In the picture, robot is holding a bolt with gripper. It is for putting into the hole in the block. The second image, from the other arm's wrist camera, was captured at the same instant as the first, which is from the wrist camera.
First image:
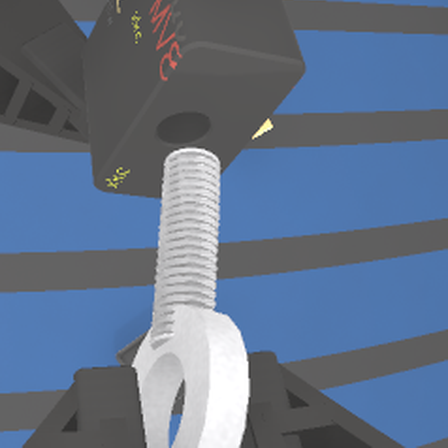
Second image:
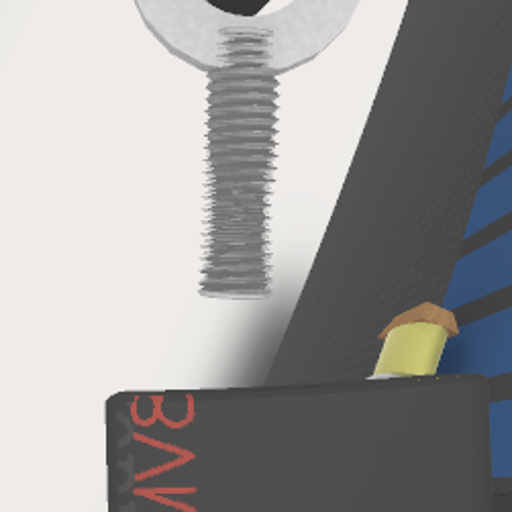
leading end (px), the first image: [192, 162]
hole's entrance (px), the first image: [184, 130]
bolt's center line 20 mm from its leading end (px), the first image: [185, 292]
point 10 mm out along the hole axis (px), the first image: [193, 184]
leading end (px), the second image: [235, 296]
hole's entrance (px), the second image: [287, 388]
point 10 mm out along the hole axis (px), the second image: [282, 295]
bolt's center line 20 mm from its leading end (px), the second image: [242, 105]
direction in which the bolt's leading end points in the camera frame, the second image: [-0.04, 0.99, -0.14]
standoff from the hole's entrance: 10 mm
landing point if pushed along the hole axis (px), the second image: [238, 391]
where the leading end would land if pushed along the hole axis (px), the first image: [182, 106]

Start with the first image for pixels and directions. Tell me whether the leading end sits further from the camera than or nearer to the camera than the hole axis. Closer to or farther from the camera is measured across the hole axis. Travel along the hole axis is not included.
nearer

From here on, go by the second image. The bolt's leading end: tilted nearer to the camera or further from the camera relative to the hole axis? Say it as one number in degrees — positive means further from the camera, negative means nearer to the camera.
10

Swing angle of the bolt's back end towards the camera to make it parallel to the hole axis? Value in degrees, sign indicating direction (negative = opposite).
-10
